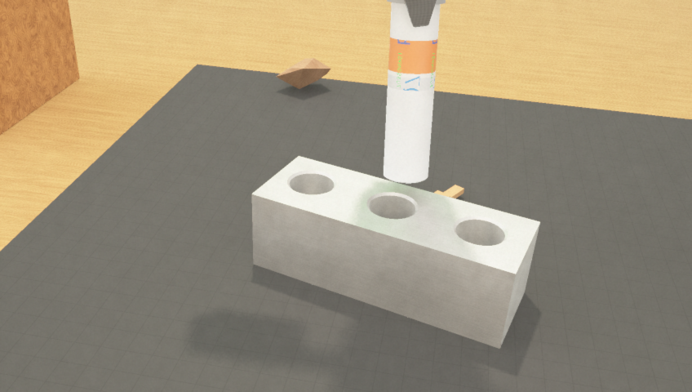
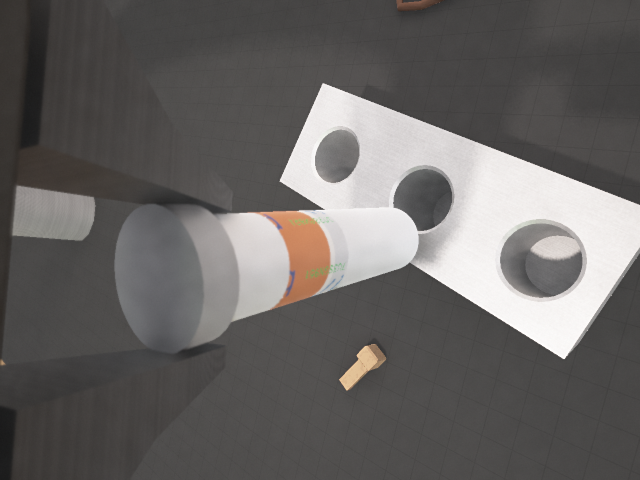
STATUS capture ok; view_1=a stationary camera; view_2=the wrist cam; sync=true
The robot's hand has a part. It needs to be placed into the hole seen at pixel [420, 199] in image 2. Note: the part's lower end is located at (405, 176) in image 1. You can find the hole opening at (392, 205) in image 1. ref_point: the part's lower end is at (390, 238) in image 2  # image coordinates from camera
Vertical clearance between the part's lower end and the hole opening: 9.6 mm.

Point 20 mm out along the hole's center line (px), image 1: (395, 175)
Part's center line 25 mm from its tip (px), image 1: (407, 136)
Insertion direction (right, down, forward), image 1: [-0.05, 0.86, 0.51]
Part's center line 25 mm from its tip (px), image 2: (360, 243)
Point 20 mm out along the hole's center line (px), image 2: (399, 191)
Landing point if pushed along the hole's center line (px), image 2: (399, 240)
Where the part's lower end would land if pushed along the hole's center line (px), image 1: (404, 190)
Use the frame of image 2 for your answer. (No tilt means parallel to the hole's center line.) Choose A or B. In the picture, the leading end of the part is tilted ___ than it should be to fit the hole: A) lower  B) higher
B
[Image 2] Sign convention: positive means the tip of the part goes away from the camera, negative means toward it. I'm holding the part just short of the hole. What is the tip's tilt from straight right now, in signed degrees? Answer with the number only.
4
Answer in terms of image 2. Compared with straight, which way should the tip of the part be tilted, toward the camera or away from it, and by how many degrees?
Toward the camera, 4°
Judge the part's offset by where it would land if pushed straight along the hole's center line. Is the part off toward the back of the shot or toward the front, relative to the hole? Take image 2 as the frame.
Toward the back
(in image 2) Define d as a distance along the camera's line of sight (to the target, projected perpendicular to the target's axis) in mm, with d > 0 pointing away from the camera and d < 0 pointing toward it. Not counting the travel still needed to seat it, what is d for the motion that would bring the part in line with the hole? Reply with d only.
-3.3
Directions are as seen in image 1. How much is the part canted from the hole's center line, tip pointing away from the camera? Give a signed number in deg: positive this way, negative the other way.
-9
